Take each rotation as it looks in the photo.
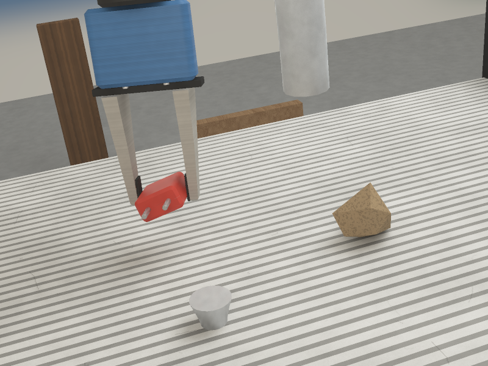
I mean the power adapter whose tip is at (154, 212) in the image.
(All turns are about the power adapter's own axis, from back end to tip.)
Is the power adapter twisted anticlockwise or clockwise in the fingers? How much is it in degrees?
anticlockwise, 19°
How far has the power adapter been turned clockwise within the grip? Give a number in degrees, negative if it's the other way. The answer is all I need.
-19
